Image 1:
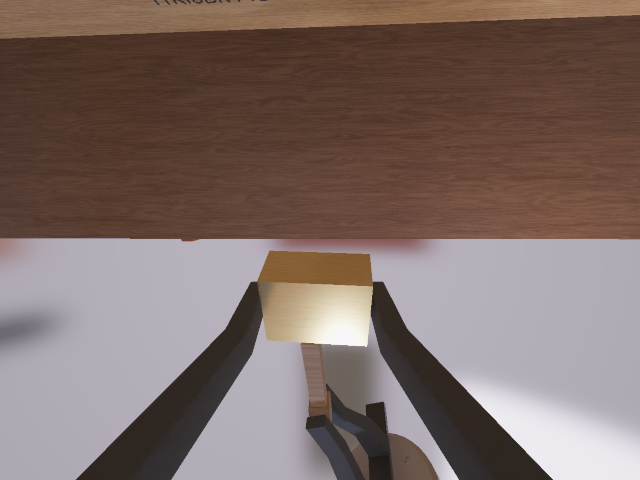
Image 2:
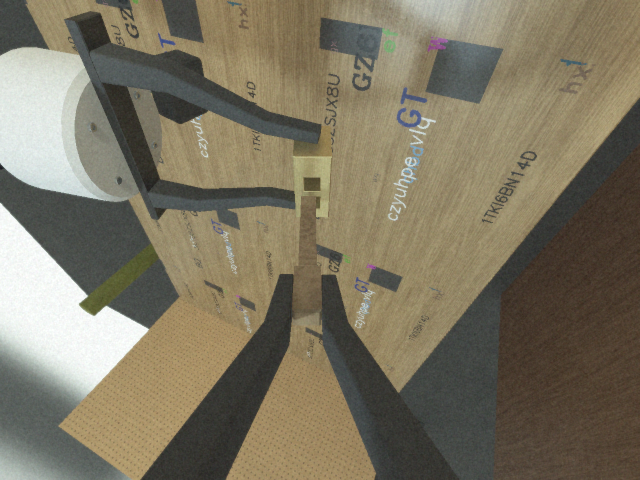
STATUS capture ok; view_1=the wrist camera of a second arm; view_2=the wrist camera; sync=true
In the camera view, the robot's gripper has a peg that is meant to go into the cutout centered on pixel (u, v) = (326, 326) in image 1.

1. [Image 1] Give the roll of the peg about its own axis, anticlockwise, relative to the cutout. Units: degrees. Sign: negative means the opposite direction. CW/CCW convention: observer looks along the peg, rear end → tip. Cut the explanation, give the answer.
-0.6
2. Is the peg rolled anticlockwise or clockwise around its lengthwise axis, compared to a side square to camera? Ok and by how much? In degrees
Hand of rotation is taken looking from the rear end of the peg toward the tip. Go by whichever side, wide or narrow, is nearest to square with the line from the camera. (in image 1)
anticlockwise, 12.4°
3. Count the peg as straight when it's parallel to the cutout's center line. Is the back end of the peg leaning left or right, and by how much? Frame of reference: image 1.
Right, 3.5°
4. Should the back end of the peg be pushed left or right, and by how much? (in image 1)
Left, 3.5°
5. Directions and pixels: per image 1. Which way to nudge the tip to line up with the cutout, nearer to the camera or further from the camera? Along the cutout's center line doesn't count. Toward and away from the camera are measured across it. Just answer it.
further
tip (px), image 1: [310, 337]
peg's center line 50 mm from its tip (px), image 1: [319, 399]
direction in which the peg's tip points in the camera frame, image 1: [-0.08, -0.84, -0.54]
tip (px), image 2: [308, 201]
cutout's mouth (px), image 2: [312, 184]
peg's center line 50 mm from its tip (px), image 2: [307, 271]
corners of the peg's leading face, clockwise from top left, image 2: [301, 195], [315, 195], [315, 207], [301, 207]
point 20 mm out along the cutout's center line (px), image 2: [312, 209]
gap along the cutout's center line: 5 mm
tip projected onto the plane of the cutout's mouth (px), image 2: [308, 195]
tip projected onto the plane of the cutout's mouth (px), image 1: [309, 329]
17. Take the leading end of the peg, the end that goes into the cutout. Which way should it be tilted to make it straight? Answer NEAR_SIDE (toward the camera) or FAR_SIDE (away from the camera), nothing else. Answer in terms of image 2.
NEAR_SIDE
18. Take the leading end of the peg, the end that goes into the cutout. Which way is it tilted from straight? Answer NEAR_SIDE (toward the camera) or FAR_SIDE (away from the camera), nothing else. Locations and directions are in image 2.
FAR_SIDE
